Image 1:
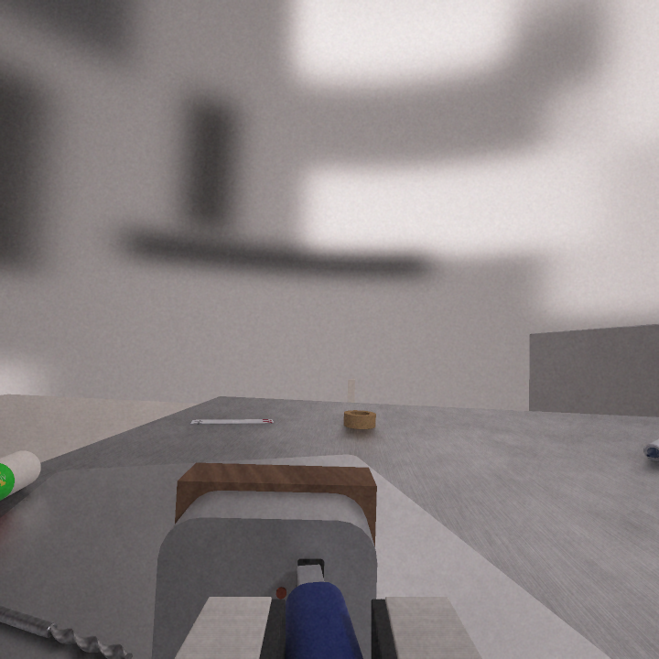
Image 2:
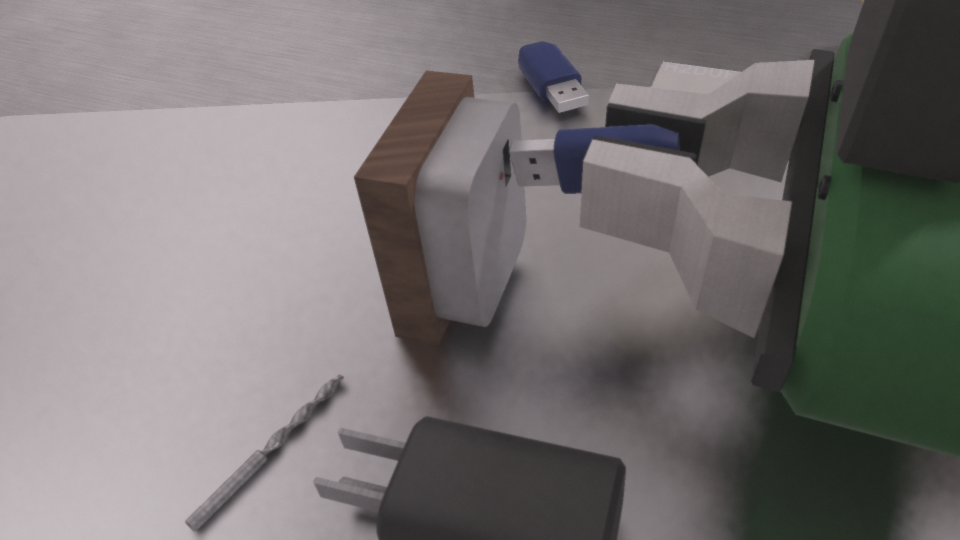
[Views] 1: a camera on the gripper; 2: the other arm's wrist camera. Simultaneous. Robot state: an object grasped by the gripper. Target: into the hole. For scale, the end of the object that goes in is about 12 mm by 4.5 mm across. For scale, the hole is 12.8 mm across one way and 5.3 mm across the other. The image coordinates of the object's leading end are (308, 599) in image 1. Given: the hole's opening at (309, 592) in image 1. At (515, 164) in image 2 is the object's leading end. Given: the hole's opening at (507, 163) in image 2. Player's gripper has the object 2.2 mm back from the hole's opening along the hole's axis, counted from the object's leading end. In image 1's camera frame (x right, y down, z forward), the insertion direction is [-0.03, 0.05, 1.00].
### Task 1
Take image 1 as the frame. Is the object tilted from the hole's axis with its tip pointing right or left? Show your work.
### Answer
Tip at (308, 599)
10 mm back along its center line: (313, 633)
If it were straight, that would be at (307, 643)
The difference has a component of 5.8 px right
At about 6.23 px/mm, that's 5.8 / 6.23 = 0.9 mm
Its rear end leans asin(0.9 / 10) = 5° that way, so its tip points left
Answer: left

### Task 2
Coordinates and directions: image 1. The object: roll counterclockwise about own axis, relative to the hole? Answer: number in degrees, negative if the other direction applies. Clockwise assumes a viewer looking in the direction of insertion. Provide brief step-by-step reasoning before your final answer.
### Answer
Across its tip, its midline runs from (296, 600) to (320, 598)
Matched to the hole, that would run from (296, 600) to (320, 599)
So it's rolled about 2° counterclockwise
Answer: 2

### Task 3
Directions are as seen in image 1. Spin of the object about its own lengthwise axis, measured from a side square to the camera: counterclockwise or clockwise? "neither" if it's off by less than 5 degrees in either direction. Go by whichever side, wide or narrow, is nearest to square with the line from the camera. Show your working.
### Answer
Across its tip, its midline runs from (296, 600) to (320, 598)
Square to the camera, that would run from (296, 602) to (320, 596)
So it's rolled about 9° clockwise
Answer: clockwise

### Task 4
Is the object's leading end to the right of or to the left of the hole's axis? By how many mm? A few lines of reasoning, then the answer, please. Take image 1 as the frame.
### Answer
Tip at (308, 599), hole at (309, 592)
Gap along the axis ≈ 2.2 mm
Pushed straight in, it lands at (308, 591)
Its miss has a component of 0.7 px left
Scale that way ≈ 5.16 px/mm
Offset = 0.7 / 5.16 = 0.1 mm
Answer: left, 0.1 mm

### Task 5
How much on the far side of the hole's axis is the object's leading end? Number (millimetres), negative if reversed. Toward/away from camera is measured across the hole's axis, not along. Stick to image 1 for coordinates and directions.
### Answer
-0.2

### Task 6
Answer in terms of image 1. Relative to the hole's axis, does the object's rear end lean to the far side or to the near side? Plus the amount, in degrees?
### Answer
near side, 8 degrees
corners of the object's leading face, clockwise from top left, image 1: (296, 565), (320, 563), (320, 635), (296, 637)
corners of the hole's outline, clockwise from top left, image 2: (508, 137), (511, 176), (505, 188), (502, 149)
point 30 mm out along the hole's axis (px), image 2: (621, 178)
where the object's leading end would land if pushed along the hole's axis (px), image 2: (506, 162)

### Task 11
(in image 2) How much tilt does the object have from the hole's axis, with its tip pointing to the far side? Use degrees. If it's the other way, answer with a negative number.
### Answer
1

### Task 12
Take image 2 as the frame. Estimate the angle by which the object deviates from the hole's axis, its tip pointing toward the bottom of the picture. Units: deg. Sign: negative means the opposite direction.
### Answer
10

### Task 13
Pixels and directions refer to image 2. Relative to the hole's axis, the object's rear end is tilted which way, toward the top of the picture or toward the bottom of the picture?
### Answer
up
